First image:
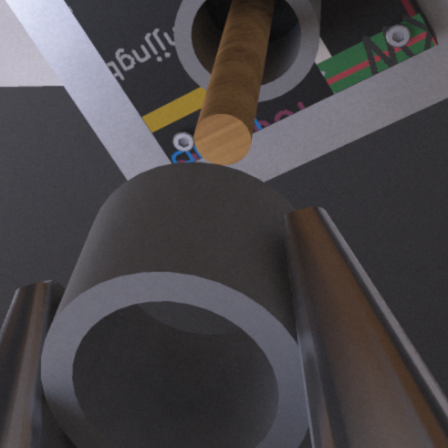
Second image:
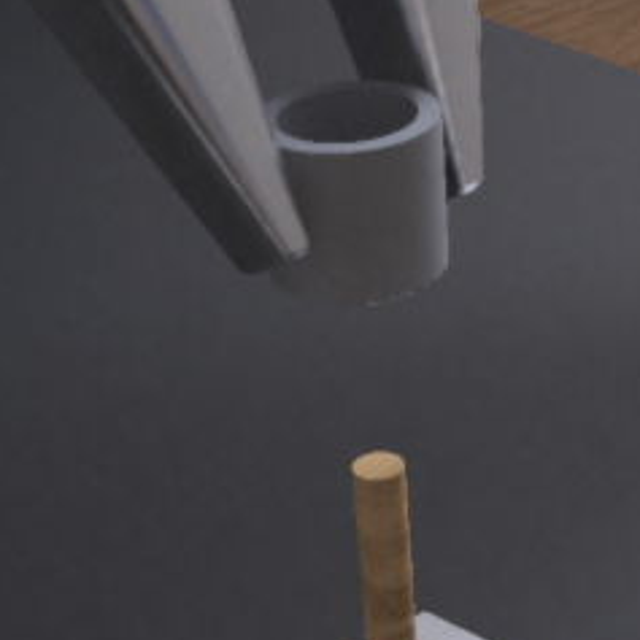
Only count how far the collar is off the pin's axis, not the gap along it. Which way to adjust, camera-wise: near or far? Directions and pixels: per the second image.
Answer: Far.
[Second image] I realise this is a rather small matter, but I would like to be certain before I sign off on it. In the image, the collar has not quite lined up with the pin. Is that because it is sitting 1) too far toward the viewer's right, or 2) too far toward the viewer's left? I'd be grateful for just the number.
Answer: 2
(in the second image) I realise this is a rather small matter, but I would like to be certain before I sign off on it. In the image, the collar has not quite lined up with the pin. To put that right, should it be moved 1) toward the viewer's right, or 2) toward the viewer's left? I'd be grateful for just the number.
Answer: 1
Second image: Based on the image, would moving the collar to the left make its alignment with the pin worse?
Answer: Yes
